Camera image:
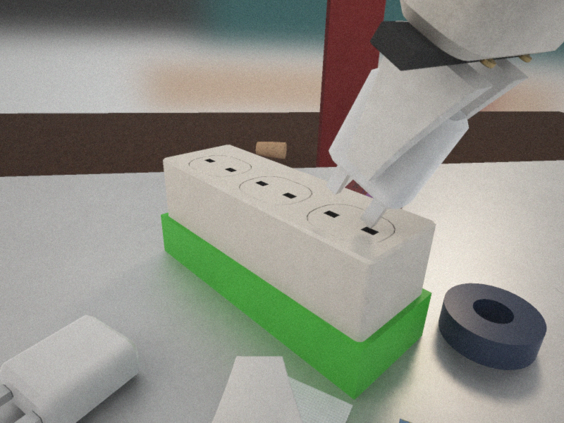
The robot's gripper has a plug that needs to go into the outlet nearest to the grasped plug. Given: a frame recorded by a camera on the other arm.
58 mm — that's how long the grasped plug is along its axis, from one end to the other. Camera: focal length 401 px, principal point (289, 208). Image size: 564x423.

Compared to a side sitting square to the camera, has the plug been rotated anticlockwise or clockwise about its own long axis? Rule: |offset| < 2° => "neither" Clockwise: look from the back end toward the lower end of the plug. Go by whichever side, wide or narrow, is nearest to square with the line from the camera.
Clockwise
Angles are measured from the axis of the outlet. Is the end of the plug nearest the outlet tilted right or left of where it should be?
left
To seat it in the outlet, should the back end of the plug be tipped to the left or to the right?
left
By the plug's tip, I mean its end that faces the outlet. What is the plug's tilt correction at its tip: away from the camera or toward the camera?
The tip needs 13° toward the camera.
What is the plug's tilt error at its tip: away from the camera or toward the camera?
The tip is off by 13° away from the camera.
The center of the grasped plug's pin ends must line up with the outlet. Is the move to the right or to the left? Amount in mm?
1.0 mm right
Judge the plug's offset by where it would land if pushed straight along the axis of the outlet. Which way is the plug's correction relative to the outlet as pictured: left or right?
Right
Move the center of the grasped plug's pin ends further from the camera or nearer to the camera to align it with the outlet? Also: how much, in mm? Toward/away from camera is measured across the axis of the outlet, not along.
1.7 mm further
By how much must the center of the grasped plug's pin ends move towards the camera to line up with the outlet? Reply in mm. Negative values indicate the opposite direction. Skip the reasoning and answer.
-1.7
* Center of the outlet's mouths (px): (350, 222)
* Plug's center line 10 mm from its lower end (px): (359, 189)
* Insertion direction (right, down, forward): [-0.03, 0.90, 0.42]
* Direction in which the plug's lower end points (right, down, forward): [-0.36, 0.69, 0.62]
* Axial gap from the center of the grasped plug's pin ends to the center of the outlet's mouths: 8.8 mm
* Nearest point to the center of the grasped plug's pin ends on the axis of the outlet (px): (351, 204)
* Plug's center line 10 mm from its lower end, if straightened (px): (351, 185)
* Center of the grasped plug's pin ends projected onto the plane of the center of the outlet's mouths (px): (347, 223)
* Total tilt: 25°
